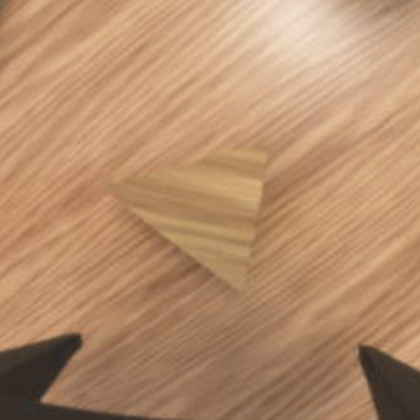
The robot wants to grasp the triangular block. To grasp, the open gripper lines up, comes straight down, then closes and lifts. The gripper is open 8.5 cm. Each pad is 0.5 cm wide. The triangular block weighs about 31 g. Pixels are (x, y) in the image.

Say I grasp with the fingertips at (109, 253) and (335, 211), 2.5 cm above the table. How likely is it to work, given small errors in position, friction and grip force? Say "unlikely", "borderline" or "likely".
borderline
